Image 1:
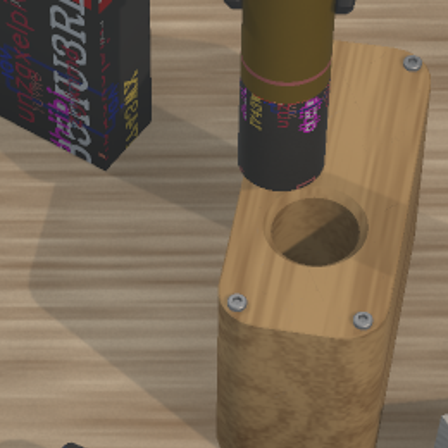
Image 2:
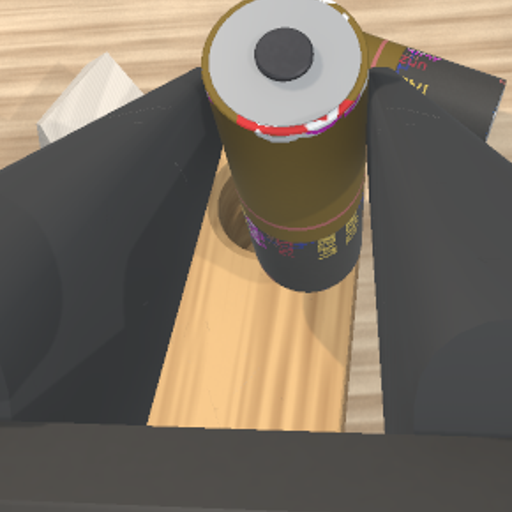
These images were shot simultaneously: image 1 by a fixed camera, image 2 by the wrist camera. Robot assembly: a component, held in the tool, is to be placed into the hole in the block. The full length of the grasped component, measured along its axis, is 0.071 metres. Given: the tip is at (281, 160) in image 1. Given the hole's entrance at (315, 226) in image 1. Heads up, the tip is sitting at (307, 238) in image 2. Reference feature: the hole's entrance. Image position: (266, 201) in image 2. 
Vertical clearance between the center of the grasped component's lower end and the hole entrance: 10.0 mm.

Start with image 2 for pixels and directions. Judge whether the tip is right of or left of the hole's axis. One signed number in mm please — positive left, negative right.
-7
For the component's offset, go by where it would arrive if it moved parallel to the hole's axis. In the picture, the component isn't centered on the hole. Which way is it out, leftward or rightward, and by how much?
Rightward, 7 mm
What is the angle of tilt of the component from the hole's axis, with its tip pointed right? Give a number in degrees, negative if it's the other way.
1
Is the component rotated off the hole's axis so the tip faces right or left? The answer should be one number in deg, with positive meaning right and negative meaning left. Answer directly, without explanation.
1
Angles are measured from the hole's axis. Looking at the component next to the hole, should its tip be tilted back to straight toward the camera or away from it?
Its tip should be tilted back toward the camera.
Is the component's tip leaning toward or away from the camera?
It's leaning away from the camera.
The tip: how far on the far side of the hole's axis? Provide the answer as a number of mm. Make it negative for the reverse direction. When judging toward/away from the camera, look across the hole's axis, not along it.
-13
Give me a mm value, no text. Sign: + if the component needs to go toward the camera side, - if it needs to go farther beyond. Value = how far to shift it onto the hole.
-13
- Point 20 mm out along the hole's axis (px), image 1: (318, 171)
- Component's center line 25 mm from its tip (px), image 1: (284, 86)
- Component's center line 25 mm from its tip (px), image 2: (301, 190)
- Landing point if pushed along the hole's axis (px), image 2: (309, 255)
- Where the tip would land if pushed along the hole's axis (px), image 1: (279, 187)
